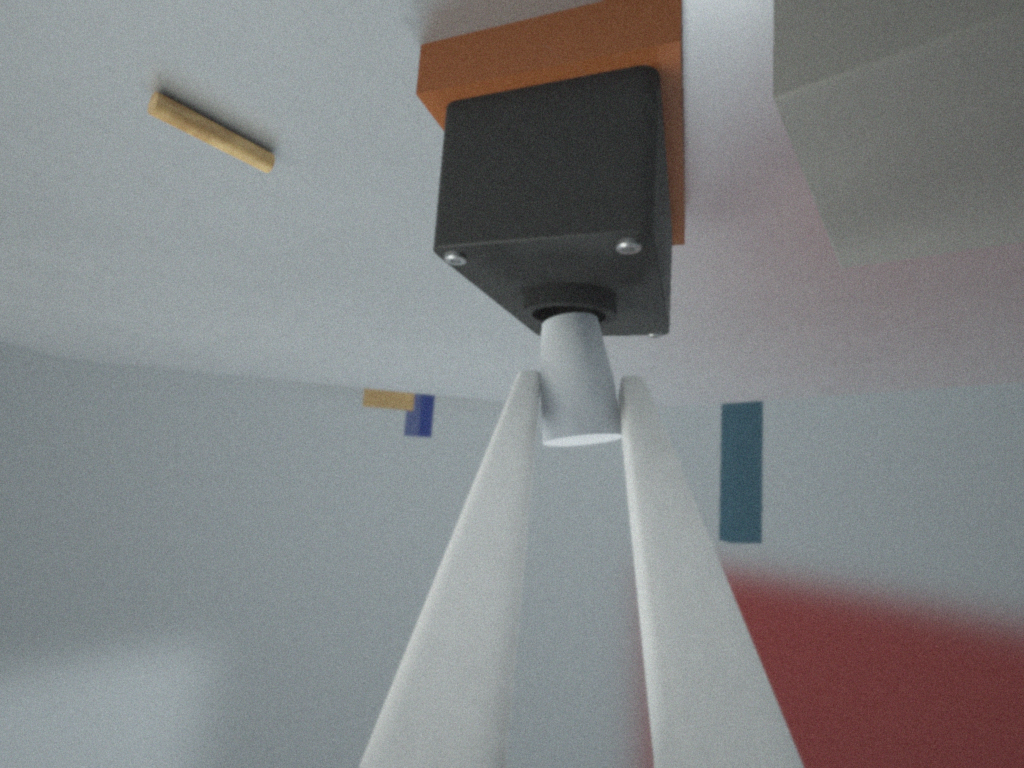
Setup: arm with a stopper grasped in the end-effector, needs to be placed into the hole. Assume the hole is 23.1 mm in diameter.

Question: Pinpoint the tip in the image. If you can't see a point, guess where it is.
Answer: (569, 323)
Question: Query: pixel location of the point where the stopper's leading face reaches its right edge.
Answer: (597, 320)
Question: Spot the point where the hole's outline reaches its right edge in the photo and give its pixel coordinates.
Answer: (606, 318)
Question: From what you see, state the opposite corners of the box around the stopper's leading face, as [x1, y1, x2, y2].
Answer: [542, 312, 597, 332]
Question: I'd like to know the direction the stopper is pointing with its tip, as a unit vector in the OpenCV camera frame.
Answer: [-0.08, -0.97, 0.24]
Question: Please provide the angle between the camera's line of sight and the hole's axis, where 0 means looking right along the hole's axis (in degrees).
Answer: 75 degrees
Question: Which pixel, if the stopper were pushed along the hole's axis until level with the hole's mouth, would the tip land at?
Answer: (570, 317)
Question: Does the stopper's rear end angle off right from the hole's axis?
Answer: Yes
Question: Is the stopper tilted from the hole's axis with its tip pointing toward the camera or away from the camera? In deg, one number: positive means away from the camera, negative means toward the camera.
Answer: 6
